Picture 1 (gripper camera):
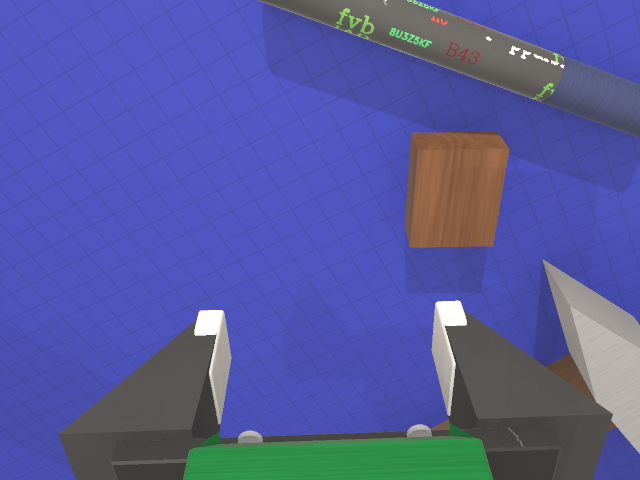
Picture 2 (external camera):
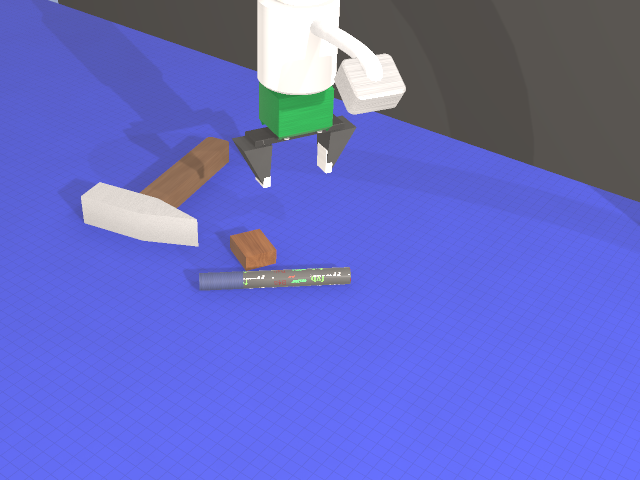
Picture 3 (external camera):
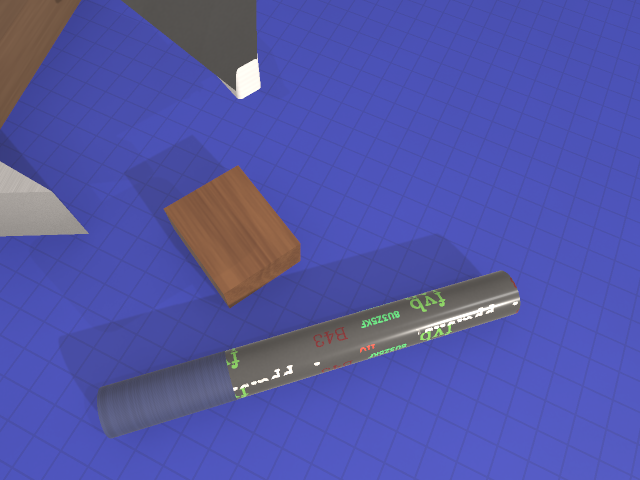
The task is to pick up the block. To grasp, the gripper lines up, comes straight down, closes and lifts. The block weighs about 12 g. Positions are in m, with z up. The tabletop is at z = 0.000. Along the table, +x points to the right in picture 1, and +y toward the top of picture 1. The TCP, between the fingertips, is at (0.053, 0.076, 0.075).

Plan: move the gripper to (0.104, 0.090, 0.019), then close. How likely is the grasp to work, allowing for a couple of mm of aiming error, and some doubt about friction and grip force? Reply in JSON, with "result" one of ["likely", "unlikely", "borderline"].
{"result": "unlikely"}

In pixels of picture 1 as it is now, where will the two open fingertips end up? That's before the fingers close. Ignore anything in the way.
(386, 201) and (553, 194)

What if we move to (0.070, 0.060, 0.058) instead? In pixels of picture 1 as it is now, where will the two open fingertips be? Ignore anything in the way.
(289, 337) and (471, 330)

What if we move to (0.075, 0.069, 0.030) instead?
(303, 264) and (468, 258)
